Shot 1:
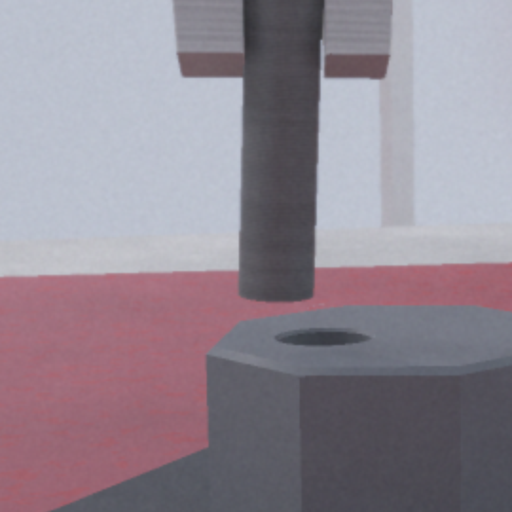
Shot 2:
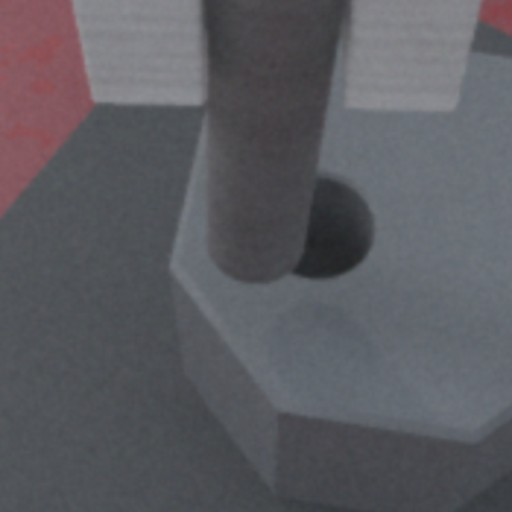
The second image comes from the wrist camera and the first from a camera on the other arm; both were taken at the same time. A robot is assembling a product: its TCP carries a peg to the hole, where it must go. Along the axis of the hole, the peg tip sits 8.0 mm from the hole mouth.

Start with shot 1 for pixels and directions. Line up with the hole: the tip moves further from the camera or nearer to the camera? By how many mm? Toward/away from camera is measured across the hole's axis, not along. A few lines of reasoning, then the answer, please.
Shot 1: tip at [276, 294], hole at [325, 336]
Shot 2: tip at [255, 239], hole at [316, 224]
Let g be the gap along the axis, d the offset away from shot 1's camera, and s the offset to the right in shot 1
s ≈ -7.3 mm
In shot 1 it looks 6.6 mm out along the axis: 0.98 g + 0.18 d = 6.6
In shot 2 it looks -2.3 mm out along the axis: 0.52 g + 0.85 d + 0.05 s = -2.3
Solving: g = 8.1 mm, d = -7.2 mm
Answer: 7.2 mm further
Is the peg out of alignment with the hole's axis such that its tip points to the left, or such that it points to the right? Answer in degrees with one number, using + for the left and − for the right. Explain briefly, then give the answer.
Tip at [276, 294]
30 mm back along its center line: [281, 99]
If it were straight, that would be at [272, 98]
The difference has a component of 9.4 px to the right
At about 6.86 px/mm, that's 9.4 / 6.86 = 1.4 mm
Its rear end leans asin(1.4 / 30) = 3° that way, so its tip points to the left
Answer: 3
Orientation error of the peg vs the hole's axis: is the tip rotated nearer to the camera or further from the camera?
further
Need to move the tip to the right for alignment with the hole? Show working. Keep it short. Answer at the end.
Tip at [276, 294], hole at [325, 336]
Gap along the axis ≈ 8.0 mm
Pushed straight in, it lands at [277, 346]
Its miss has a component of 48.1 px to the left
Scale that way ≈ 6.58 px/mm
Offset = 48.1 / 6.58 = 7.3 mm
Answer: yes
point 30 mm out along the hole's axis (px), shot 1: [322, 148]
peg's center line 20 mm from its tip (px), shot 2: [263, 145]
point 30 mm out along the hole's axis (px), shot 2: [329, 68]
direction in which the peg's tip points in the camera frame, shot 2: [-0.08, 0.34, 0.94]
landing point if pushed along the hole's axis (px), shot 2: [255, 273]
